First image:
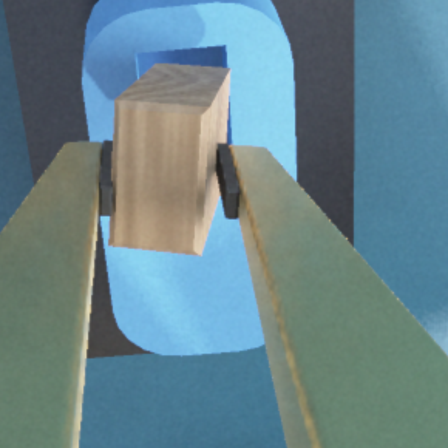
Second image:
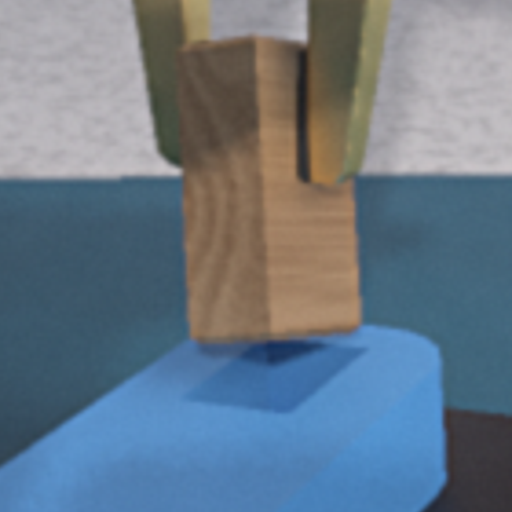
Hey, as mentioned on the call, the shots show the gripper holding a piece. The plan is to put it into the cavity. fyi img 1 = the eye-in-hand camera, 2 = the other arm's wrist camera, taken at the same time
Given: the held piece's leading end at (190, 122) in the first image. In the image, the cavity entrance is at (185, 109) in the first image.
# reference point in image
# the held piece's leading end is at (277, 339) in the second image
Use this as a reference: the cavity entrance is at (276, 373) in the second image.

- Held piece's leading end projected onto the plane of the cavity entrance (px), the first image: (188, 109)
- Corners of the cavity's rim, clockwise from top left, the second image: (178, 399), (265, 336), (369, 348), (289, 414)
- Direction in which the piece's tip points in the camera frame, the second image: [0.06, 0.99, -0.09]
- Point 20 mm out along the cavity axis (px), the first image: (193, 174)
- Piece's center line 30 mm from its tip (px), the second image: (264, 88)
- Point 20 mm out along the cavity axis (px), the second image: (265, 213)

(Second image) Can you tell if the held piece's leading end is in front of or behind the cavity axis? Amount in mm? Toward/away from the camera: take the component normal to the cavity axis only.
0 mm
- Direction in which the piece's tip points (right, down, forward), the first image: [0.18, -0.14, 0.97]
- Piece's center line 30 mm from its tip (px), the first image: (163, 169)

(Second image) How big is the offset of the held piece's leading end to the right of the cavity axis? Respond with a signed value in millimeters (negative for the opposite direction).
0
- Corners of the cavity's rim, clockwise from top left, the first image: (134, 53), (226, 44), (233, 161), (147, 169)

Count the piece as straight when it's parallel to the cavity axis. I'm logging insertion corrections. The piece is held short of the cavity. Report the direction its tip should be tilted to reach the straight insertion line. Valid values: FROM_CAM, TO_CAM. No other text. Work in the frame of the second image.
FROM_CAM

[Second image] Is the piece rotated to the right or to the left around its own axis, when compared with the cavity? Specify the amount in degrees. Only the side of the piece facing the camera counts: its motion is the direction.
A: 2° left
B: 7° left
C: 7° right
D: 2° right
B
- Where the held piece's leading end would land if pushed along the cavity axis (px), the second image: (280, 374)

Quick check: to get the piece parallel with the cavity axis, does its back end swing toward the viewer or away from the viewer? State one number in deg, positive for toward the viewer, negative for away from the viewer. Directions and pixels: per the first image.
-18

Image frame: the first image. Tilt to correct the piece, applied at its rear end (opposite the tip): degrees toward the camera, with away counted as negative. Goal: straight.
-18°
